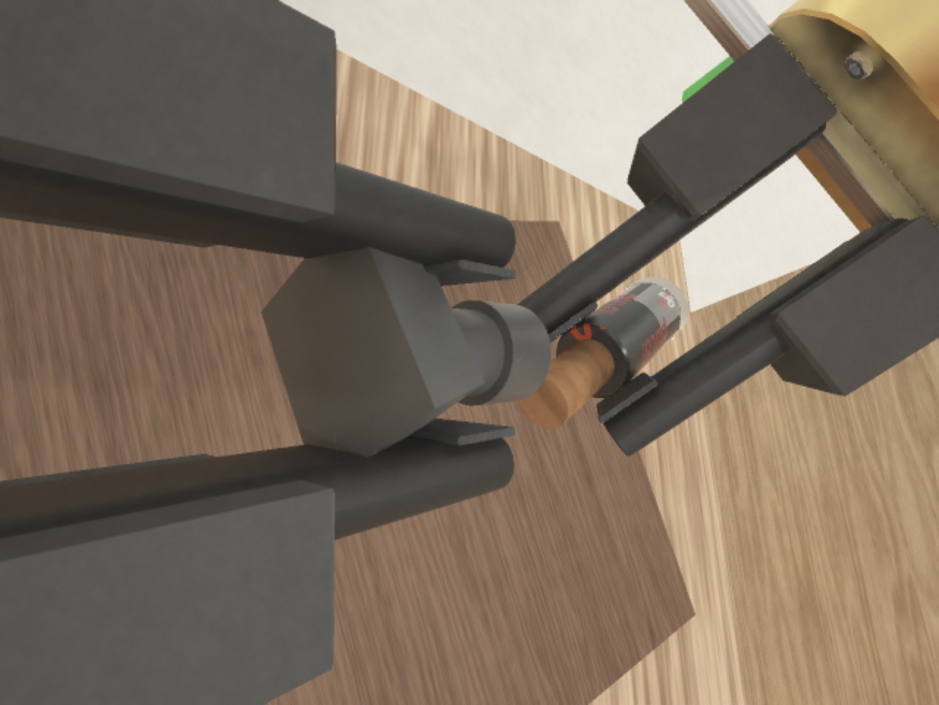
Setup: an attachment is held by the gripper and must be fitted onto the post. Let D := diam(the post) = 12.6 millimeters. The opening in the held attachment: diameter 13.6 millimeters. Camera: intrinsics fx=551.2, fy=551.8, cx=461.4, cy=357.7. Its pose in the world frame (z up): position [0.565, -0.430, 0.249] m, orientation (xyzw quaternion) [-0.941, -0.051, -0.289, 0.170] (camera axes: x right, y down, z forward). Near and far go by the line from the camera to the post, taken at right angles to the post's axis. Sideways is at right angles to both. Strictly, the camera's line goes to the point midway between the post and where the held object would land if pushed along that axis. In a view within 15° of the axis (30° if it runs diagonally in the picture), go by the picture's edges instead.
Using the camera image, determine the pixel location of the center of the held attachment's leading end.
[510, 353]
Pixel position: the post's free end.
[542, 403]
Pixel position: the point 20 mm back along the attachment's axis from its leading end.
[445, 352]
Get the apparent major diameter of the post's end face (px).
58 px
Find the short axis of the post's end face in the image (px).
43 px
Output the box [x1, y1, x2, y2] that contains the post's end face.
[517, 377, 567, 429]
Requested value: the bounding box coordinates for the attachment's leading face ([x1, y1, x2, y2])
[473, 304, 551, 401]
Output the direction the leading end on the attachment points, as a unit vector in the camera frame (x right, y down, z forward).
[0.65, 0.00, 0.76]
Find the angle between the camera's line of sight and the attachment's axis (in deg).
36°
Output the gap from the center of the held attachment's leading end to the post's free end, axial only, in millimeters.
5.6 mm
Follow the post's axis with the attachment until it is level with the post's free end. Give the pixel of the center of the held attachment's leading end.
[524, 343]
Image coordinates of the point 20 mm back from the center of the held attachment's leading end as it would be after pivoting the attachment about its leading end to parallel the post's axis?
[450, 392]
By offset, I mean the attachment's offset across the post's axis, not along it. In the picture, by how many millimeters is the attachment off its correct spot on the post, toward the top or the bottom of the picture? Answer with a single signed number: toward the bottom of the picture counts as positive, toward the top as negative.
-12.6 mm
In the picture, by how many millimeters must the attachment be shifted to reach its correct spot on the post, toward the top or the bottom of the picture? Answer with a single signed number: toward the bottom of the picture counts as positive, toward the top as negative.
+12.6 mm
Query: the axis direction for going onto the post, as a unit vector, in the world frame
[0.80, 0.59, -0.11]
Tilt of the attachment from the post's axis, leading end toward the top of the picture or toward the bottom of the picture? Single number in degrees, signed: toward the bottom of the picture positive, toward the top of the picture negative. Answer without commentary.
+18
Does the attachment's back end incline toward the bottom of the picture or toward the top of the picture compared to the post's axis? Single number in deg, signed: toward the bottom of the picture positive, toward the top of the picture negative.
-18
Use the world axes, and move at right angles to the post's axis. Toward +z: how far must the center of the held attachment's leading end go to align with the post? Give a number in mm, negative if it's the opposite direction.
-3.7
